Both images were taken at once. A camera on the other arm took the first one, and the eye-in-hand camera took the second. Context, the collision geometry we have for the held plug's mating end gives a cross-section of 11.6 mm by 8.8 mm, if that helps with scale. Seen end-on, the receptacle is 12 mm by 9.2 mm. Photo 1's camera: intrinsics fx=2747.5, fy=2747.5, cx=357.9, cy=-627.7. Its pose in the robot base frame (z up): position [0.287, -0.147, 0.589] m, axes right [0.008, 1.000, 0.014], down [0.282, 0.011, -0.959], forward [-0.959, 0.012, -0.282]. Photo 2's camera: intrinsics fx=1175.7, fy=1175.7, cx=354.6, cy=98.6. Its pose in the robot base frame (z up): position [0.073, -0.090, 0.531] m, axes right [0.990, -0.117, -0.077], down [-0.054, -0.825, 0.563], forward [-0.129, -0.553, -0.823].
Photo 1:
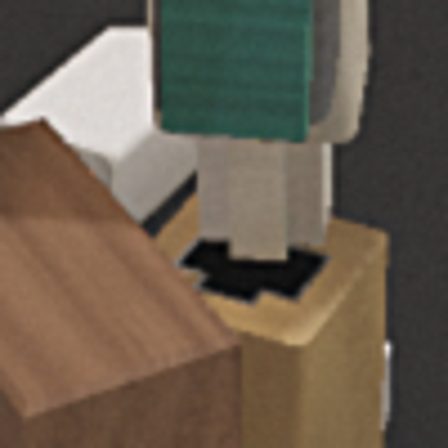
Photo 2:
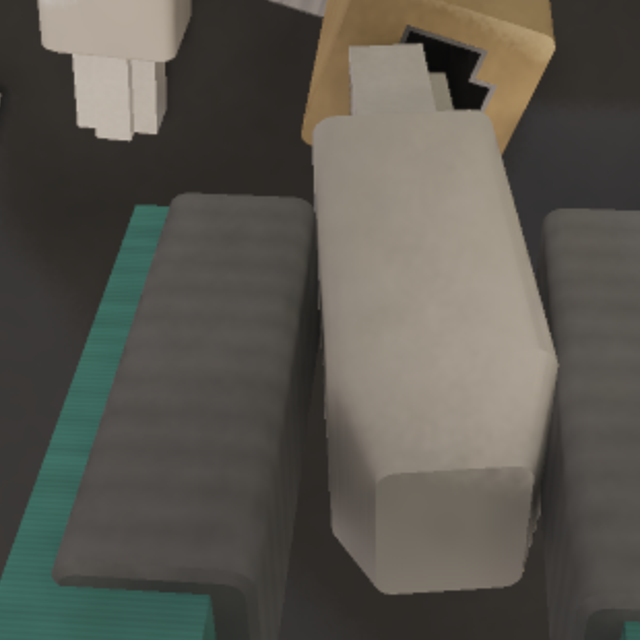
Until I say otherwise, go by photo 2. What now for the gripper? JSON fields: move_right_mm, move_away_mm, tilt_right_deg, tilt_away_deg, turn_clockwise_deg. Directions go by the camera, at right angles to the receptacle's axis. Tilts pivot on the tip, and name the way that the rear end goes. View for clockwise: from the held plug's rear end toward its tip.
{"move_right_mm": 3.6, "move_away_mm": 0.7, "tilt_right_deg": -8, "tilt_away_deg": 0, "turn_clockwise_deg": 19}

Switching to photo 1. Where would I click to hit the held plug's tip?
(266, 219)

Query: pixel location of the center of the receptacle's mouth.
(252, 261)

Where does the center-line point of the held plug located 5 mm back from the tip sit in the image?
(265, 177)

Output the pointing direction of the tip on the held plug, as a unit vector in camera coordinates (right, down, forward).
[0.01, 0.91, 0.41]

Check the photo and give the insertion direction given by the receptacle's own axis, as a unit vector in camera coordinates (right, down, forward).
[-0.01, 0.96, 0.28]

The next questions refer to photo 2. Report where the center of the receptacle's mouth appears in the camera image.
(423, 92)

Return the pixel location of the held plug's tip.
(385, 96)

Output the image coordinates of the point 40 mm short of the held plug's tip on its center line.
(438, 443)

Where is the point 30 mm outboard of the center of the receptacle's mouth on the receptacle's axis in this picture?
(412, 318)

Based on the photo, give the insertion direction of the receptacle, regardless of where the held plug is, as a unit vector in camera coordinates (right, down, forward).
[0.08, -0.56, 0.82]

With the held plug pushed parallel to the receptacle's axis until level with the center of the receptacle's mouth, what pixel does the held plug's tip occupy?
(386, 83)

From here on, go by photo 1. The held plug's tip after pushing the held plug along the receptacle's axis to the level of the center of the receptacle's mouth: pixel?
(266, 240)
